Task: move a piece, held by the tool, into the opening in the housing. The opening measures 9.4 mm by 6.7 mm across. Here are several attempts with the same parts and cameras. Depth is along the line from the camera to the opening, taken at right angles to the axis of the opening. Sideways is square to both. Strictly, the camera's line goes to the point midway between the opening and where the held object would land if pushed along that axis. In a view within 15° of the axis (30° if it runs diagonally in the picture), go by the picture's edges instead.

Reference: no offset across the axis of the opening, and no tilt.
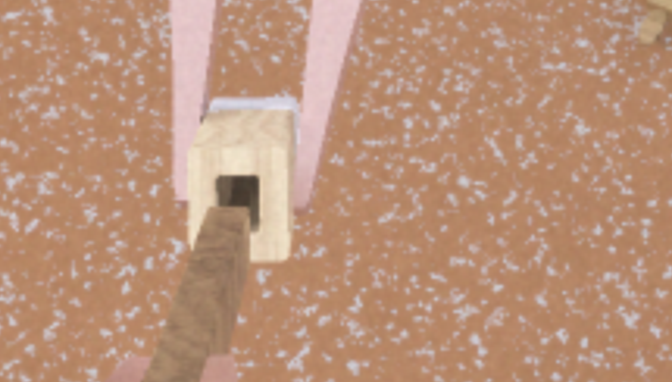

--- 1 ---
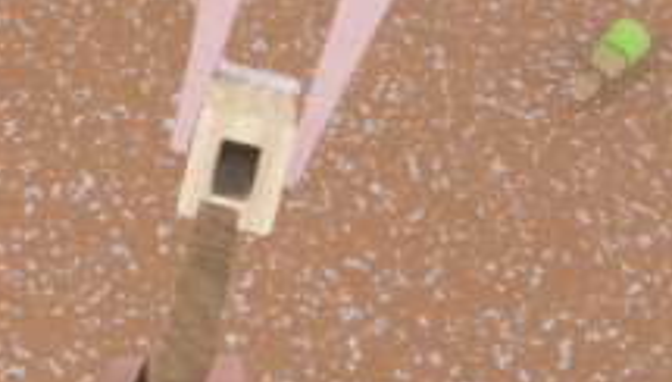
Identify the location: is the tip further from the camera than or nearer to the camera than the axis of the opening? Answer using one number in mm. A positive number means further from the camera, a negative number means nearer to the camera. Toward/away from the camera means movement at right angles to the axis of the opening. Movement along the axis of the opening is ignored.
+3

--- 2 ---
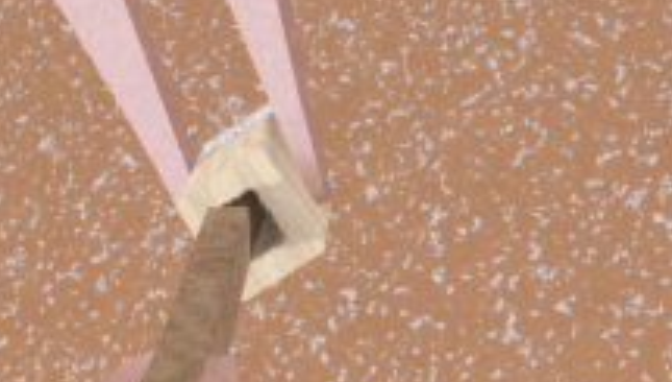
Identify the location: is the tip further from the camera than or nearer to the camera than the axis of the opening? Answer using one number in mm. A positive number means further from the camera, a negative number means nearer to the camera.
+1

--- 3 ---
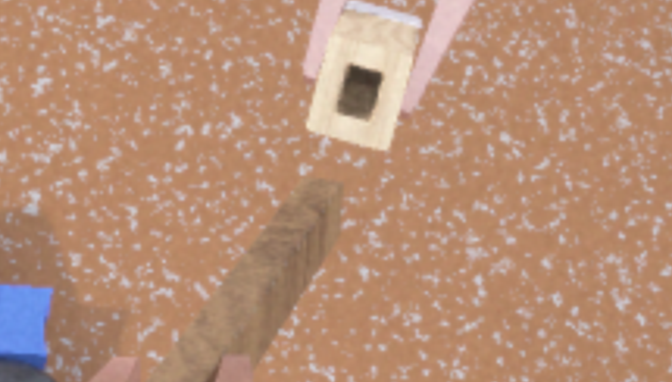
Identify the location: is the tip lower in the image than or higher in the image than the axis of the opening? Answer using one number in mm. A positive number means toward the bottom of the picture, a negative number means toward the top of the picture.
+3

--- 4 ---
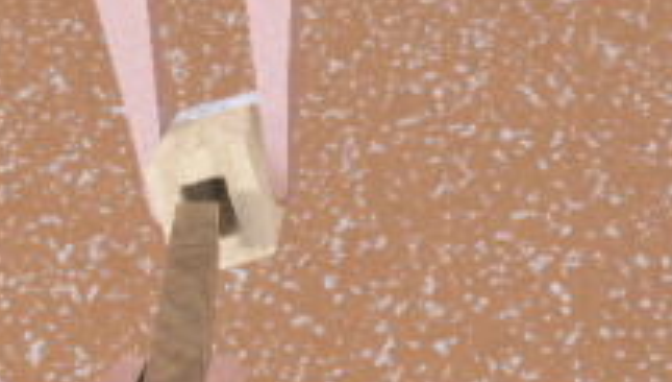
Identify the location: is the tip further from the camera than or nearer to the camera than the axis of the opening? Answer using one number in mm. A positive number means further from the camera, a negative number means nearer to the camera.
+2
